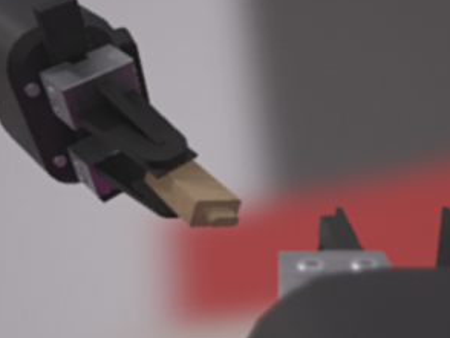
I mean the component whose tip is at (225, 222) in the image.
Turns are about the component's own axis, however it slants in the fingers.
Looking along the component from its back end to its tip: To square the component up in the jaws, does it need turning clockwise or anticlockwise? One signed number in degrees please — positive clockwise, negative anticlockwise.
28
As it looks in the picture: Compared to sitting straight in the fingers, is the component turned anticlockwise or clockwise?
Clockwise
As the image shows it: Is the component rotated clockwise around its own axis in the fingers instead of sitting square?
Yes
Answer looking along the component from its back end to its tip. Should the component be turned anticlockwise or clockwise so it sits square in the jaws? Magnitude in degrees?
28° clockwise
